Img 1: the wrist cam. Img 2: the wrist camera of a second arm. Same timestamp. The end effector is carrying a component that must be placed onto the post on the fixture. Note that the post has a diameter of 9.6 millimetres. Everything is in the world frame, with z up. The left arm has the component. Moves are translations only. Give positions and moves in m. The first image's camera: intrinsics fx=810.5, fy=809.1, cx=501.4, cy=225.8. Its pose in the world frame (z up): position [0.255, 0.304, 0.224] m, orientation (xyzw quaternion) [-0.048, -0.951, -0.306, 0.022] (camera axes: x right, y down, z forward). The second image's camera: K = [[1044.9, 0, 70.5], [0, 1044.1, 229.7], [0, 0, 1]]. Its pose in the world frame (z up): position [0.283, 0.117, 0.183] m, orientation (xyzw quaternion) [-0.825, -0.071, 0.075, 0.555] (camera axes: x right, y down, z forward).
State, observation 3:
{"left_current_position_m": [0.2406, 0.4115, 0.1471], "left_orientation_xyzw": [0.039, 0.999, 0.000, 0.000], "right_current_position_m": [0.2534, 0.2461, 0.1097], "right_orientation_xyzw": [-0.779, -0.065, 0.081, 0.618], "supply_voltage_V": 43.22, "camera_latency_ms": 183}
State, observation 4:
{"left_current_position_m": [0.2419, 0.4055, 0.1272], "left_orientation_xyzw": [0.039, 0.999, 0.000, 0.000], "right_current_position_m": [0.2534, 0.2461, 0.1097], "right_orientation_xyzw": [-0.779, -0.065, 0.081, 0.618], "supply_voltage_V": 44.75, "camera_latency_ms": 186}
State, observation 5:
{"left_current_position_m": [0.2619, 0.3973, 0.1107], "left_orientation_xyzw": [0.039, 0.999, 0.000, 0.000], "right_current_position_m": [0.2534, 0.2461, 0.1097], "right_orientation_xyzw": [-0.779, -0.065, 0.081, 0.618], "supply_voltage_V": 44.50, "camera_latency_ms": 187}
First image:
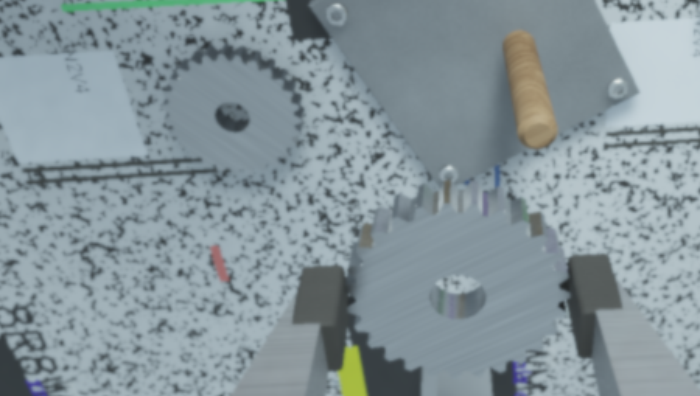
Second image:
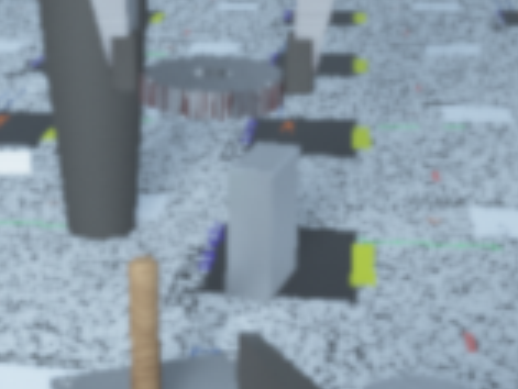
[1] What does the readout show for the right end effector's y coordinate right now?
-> 0.2461 m
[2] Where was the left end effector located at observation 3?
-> [0.2406, 0.4115, 0.1471]
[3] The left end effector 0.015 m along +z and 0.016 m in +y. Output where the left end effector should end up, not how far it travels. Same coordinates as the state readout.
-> [0.2619, 0.4133, 0.1257]
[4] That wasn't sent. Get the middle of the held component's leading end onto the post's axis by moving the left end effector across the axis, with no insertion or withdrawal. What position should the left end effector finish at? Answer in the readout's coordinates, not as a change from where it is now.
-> [0.2419, 0.3984, 0.1107]
